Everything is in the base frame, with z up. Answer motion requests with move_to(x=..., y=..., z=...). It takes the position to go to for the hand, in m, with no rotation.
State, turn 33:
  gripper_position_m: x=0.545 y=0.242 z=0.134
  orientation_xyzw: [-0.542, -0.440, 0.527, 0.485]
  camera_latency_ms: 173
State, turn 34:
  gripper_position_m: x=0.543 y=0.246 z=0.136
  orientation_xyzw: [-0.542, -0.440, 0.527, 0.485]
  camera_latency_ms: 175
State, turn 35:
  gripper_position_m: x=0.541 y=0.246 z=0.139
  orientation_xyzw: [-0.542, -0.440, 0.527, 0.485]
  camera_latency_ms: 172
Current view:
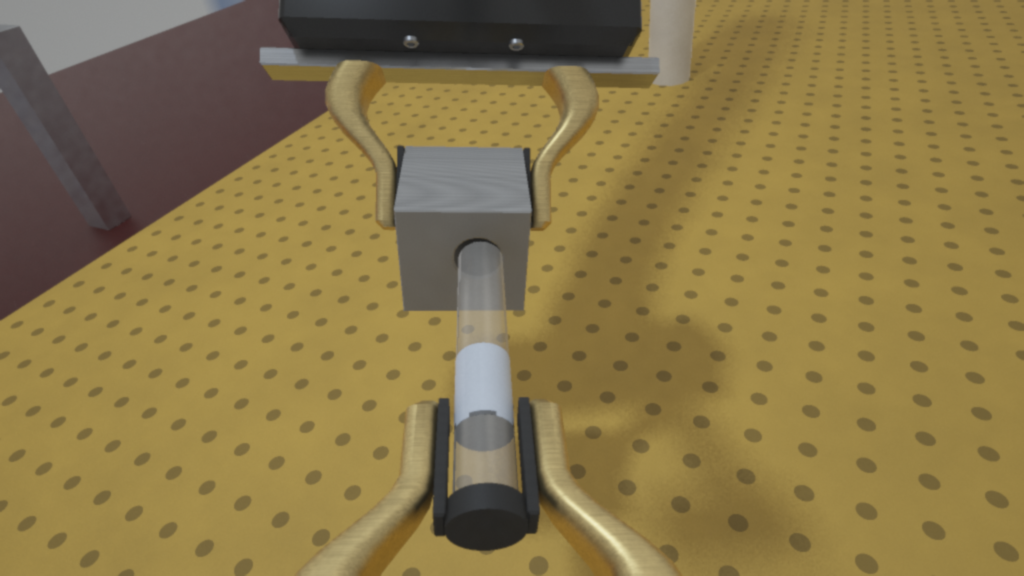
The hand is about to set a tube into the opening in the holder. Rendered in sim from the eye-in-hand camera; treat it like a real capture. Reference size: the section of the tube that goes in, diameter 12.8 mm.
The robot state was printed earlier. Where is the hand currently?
x=0.541 y=0.246 z=0.139
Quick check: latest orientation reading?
[-0.542, -0.440, 0.527, 0.485]
